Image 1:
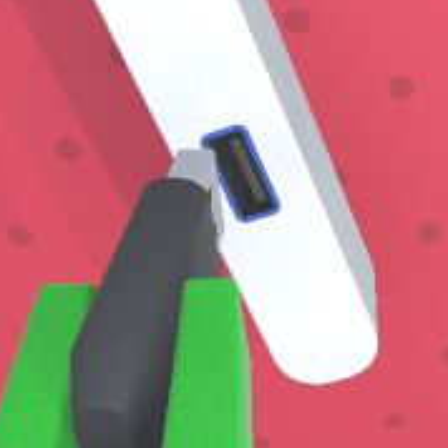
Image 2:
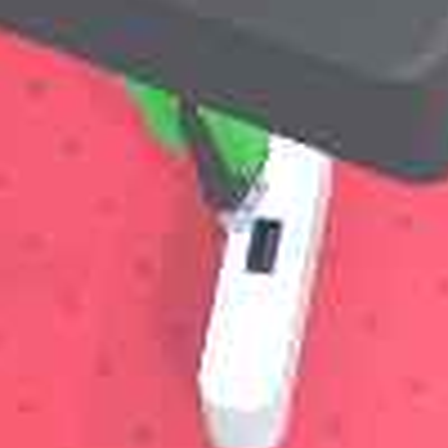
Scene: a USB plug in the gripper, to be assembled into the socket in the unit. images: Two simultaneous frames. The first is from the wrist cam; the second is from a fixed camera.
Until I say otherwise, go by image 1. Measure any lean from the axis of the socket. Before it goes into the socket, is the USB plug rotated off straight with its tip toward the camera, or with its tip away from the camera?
It's rotated with its tip toward the camera.

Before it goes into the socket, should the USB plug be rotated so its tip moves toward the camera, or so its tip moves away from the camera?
It should be rotated so its tip moves away from the camera.

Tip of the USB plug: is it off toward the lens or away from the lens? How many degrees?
Toward the lens, 4°

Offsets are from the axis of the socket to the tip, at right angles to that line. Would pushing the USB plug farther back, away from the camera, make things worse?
No

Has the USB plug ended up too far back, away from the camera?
No

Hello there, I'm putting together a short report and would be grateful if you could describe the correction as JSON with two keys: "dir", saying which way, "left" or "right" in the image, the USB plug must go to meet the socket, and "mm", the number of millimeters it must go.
{"dir": "right", "mm": 4.6}

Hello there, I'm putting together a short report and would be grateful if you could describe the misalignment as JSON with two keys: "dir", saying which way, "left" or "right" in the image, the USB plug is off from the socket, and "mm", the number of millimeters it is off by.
{"dir": "left", "mm": 4.6}

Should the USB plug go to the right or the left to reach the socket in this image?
The right

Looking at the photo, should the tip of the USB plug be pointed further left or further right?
It should be pointed further left.

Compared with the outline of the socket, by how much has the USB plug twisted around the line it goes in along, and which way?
Clockwise, 17°.
